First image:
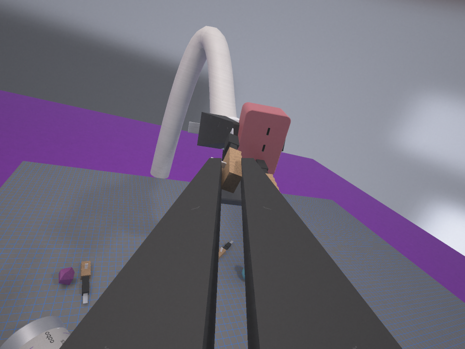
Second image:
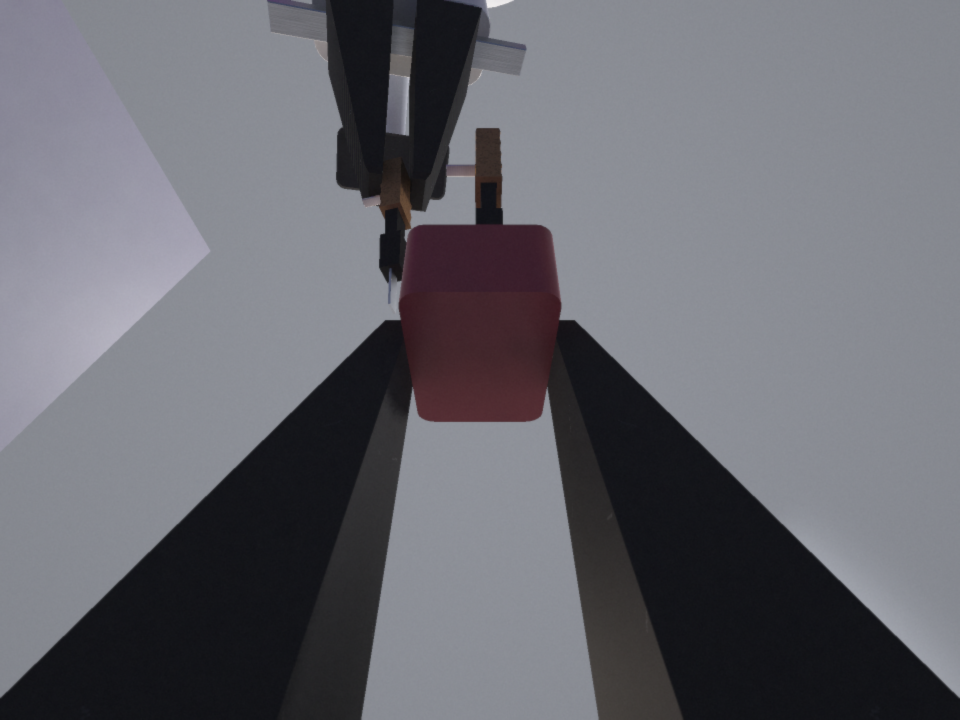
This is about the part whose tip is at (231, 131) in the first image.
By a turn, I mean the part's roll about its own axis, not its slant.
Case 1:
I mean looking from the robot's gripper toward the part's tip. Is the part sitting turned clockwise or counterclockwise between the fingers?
Clockwise
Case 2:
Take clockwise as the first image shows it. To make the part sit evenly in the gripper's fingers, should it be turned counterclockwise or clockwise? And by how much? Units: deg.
Counterclockwise, 24°
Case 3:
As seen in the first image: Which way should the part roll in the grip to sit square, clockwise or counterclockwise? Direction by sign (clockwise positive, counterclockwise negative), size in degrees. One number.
-24
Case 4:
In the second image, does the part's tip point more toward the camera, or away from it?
Toward
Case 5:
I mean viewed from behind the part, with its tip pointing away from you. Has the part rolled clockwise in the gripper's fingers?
Yes
